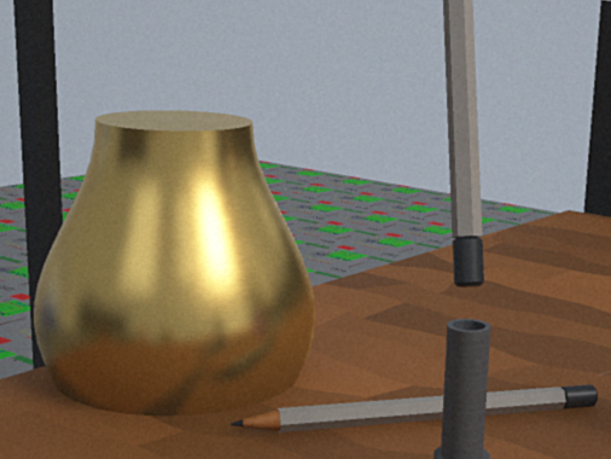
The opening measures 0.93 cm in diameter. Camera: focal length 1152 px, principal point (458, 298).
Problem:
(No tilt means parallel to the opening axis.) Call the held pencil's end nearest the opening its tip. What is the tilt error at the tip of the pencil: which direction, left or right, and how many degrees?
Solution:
Right, 5°
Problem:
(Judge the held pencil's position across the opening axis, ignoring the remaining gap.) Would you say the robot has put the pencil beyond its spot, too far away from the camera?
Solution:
Yes
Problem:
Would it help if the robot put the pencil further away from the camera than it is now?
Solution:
No
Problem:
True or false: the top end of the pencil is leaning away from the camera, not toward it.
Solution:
True
